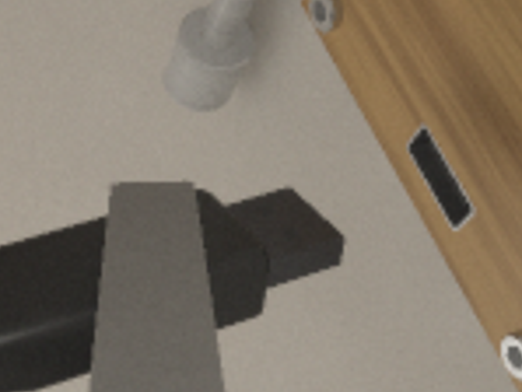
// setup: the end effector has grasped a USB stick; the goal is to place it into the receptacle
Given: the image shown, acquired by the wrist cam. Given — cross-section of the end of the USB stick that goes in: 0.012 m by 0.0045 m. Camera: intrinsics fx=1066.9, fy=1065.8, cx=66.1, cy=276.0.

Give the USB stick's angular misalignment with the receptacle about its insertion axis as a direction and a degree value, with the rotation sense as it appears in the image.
anticlockwise 26.7 deg
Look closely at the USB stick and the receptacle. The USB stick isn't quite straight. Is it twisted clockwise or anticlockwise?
anticlockwise
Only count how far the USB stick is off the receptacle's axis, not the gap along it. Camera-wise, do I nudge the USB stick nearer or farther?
nearer
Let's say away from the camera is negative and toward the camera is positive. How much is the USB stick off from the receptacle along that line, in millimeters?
-3.2 mm
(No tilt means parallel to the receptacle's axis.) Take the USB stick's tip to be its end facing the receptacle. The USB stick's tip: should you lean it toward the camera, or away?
toward
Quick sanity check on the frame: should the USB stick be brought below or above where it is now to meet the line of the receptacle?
Above
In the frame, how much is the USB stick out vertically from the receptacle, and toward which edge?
1.1 mm, toward the bottom edge
